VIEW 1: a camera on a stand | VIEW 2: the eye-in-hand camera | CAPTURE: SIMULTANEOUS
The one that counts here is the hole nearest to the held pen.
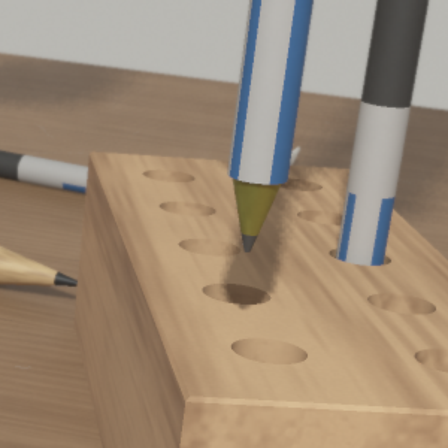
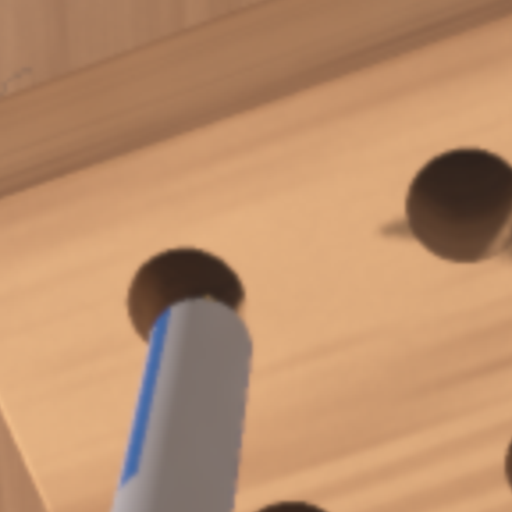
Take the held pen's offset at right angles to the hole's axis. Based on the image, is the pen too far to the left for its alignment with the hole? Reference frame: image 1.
Yes
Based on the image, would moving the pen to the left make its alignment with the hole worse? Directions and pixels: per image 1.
Yes
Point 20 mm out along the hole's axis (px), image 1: (291, 201)
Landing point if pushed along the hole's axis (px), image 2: (217, 247)
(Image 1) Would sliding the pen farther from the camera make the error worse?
Yes
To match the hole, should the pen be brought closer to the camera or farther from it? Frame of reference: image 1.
Closer
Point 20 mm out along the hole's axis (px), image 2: (168, 399)
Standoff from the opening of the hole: 12.0 mm
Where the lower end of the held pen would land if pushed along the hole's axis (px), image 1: (235, 338)
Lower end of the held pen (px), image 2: (208, 299)
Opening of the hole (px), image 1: (269, 351)
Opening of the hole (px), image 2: (186, 303)
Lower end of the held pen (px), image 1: (247, 251)
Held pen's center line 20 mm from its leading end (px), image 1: (268, 96)
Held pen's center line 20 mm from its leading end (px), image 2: (191, 401)
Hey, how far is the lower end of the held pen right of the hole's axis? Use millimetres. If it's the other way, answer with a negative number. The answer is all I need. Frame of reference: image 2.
1.7
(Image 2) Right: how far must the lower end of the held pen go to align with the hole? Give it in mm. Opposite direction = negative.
-1.7
